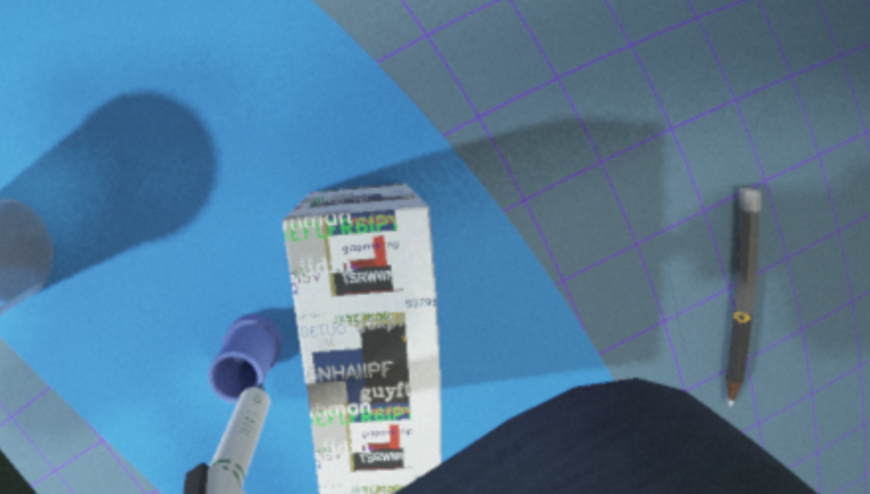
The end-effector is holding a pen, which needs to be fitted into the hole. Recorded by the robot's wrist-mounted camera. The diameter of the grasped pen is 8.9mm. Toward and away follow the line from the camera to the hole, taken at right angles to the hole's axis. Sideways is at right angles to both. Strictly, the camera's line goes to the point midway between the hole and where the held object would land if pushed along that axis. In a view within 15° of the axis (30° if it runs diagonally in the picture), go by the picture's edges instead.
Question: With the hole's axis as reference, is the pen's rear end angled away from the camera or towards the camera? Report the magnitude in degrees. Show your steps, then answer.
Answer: Leading end at (261, 383)
50 mm back along its center line: (231, 462)
If it were straight, that would be at (229, 463)
The difference has a component of 1.3 px towards the camera
At about 3.43 px/mm, that's 1.3 / 3.43 = 0.4 mm
Its rear end leans asin(0.4 / 50) = 0° that way
Answer: 0°

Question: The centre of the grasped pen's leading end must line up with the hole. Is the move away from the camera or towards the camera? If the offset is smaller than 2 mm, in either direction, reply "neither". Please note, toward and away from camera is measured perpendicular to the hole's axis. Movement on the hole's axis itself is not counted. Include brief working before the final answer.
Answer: Leading end at (261, 383), hole at (235, 378)
Gap along the axis ≈ 24.0 mm
Pushed straight in, it lands at (272, 357)
Its miss has a component of 34.6 px towards the camera
Scale that way ≈ 2.56 px/mm
Offset = 34.6 / 2.56 = 13.5 mm
Answer: Away
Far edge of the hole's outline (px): (227, 396)
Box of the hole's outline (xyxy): [213, 357, 257, 398]
